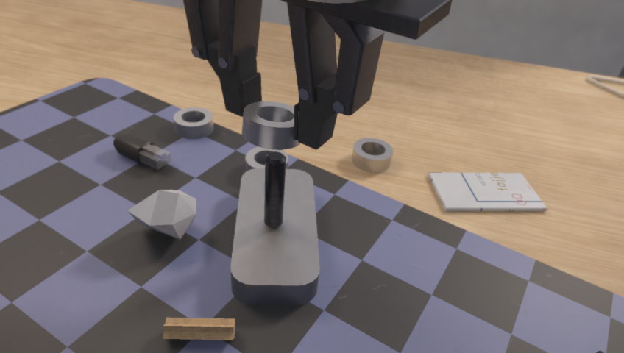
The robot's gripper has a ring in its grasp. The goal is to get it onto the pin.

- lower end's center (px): x=272, y=135
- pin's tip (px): x=275, y=155
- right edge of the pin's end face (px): x=283, y=156
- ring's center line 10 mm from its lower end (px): x=275, y=114
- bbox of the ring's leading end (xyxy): [241, 122, 302, 150]
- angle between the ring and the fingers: 12°
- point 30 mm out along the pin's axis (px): x=277, y=96
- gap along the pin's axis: 13 mm
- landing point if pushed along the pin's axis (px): x=271, y=161
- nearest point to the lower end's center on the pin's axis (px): x=276, y=130
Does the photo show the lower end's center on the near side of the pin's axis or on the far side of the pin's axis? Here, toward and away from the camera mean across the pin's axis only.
near side
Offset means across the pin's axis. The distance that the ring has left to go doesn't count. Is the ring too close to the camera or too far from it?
Too close
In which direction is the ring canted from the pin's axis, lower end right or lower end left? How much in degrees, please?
left, 5°
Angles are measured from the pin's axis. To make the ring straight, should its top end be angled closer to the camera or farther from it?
It should be angled closer to the camera.
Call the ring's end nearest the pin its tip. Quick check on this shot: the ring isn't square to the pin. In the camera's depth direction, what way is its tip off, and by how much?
Toward the camera, 6°
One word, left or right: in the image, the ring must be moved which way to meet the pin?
right
